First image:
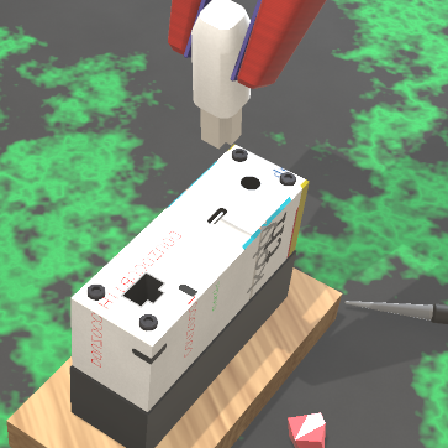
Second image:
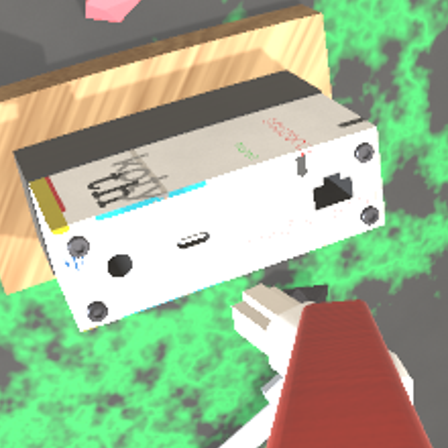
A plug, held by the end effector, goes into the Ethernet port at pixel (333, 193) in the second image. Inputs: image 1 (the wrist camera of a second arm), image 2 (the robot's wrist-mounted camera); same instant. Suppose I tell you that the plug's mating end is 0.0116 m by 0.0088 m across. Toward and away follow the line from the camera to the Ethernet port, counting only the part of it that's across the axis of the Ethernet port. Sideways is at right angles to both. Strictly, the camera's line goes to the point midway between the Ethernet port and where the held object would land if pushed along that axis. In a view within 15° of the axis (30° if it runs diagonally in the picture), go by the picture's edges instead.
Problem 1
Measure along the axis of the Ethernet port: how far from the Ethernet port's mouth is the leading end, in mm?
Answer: 35.6 mm

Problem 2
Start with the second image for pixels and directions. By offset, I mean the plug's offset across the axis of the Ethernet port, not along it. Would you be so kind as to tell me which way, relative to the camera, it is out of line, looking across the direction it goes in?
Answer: Toward the camera

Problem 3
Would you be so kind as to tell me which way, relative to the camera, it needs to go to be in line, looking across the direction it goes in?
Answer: Away from the camera

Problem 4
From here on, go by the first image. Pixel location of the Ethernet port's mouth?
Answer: (143, 289)

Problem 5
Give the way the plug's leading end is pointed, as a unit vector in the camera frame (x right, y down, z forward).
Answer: [0.04, 0.52, 0.85]

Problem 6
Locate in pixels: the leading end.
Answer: (221, 132)

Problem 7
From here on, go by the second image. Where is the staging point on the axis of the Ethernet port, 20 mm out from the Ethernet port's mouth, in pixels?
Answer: (369, 222)

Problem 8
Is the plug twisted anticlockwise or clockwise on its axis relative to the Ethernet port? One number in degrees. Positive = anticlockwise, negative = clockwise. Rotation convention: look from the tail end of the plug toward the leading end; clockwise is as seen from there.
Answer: -2

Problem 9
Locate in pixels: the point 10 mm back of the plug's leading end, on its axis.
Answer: (279, 325)

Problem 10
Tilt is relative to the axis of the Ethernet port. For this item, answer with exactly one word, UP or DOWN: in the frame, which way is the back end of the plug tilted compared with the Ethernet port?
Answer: UP

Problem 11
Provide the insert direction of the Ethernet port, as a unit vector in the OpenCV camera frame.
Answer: [-0.43, -0.42, 0.80]

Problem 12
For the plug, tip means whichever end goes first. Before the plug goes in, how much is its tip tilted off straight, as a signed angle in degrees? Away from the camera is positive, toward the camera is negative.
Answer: -5°

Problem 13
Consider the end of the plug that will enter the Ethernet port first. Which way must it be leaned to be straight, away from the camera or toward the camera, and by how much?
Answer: Away from the camera, 5°

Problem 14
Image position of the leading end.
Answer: (254, 308)

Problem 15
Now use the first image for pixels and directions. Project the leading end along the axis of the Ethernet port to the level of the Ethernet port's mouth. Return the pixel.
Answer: (211, 217)

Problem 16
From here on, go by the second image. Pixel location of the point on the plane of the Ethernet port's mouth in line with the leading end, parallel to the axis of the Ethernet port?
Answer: (200, 242)

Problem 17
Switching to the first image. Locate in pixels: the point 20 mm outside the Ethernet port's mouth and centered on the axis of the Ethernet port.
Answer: (146, 243)

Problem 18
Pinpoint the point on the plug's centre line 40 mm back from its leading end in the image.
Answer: (222, 33)

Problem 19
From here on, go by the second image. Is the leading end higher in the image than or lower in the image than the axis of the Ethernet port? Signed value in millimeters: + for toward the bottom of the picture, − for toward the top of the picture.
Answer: 33.7

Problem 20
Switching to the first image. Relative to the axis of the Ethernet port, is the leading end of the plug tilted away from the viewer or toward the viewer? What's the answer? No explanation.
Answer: away
